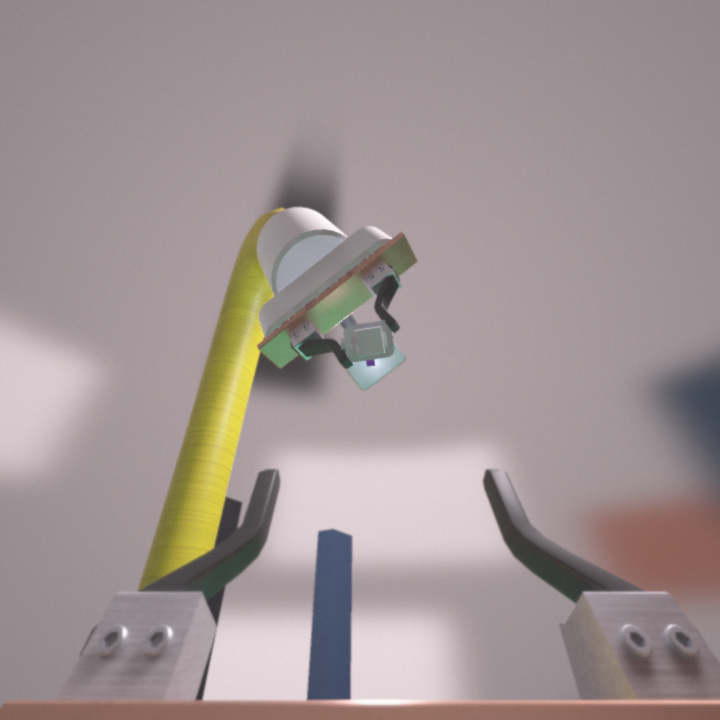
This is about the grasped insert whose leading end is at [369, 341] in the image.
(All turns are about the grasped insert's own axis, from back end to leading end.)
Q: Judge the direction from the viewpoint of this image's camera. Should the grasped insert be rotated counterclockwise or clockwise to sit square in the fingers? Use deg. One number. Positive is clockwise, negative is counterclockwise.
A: -29

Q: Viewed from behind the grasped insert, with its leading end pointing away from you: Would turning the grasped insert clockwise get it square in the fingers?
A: Yes

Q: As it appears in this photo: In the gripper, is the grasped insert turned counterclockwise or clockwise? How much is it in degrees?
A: Clockwise, 29 deg
